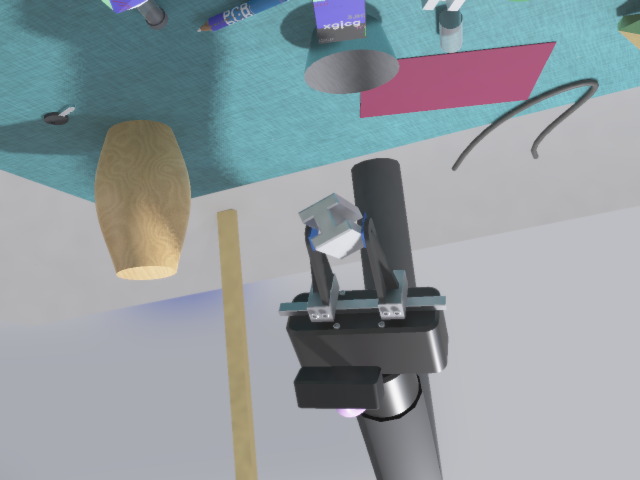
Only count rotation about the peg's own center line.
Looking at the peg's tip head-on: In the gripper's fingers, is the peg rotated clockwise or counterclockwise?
counterclockwise

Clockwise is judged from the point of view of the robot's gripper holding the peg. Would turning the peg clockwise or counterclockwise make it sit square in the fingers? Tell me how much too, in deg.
counterclockwise, 24°

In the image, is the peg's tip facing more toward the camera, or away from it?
toward

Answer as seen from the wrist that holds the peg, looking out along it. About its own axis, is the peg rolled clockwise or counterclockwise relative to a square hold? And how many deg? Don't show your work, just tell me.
clockwise, 24°

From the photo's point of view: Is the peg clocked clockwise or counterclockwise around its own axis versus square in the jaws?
counterclockwise
